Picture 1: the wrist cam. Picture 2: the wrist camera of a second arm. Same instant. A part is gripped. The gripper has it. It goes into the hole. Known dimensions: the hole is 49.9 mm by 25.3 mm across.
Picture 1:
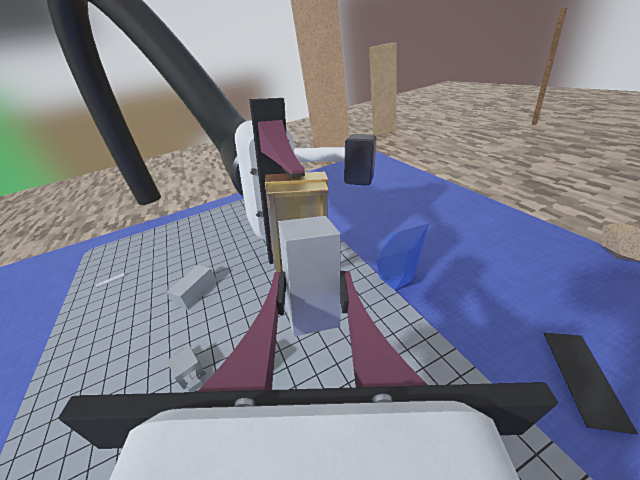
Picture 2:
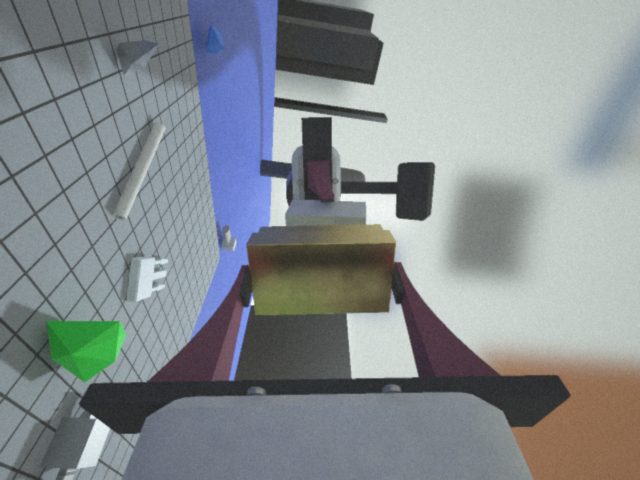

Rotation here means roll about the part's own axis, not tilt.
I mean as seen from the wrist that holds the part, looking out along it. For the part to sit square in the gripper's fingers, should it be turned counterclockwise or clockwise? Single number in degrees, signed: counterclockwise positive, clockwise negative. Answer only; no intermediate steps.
-2
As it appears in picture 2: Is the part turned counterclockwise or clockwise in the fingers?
clockwise
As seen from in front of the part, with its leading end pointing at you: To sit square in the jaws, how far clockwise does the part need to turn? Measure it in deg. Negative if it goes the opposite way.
-2
